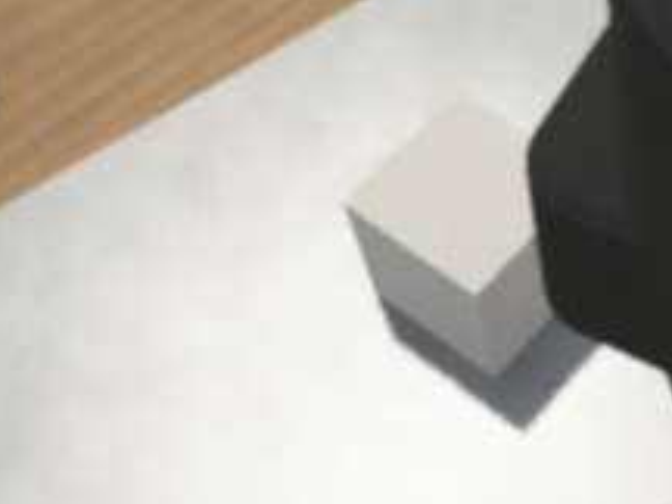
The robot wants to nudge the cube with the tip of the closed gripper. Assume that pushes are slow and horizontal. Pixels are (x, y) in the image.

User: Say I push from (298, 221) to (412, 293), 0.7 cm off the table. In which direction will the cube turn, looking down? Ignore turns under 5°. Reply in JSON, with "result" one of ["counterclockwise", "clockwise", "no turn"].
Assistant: {"result": "counterclockwise"}
